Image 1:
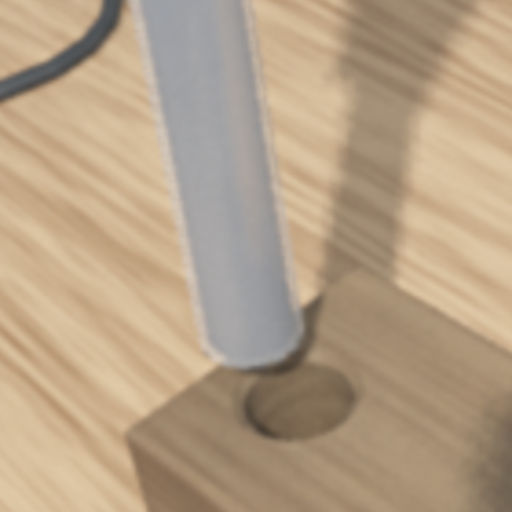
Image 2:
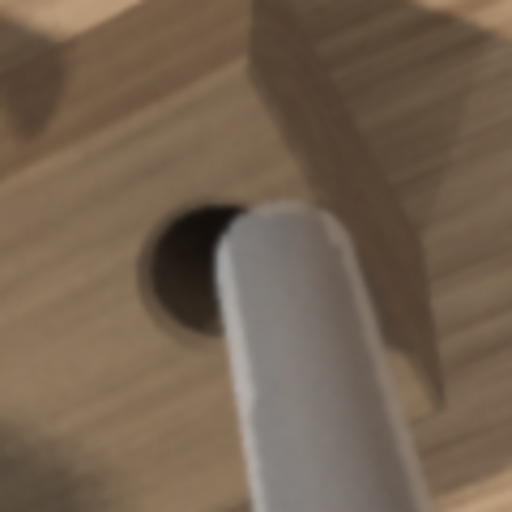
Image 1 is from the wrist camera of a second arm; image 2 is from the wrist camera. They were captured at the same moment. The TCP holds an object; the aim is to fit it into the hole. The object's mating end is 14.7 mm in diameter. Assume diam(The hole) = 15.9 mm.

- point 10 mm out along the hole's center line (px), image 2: (218, 311)
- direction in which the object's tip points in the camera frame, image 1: [0.10, 0.82, 0.57]
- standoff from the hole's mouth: 5.7 mm
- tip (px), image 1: (253, 340)
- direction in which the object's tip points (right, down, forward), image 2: [-0.10, -0.37, 0.93]
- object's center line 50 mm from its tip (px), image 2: (336, 484)
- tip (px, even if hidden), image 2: (284, 261)
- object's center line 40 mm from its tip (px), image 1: (207, 88)
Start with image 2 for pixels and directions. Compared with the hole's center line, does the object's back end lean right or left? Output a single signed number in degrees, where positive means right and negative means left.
6
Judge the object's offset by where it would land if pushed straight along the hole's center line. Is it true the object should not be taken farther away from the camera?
No
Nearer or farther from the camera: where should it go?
farther
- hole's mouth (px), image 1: (297, 393)
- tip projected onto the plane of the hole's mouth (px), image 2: (285, 242)
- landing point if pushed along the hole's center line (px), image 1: (258, 369)
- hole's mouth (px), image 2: (221, 276)
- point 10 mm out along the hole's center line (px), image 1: (288, 341)
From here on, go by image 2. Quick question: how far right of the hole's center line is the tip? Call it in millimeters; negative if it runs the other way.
6.8
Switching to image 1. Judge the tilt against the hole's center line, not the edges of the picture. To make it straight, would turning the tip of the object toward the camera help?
No
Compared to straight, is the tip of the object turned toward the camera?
Yes
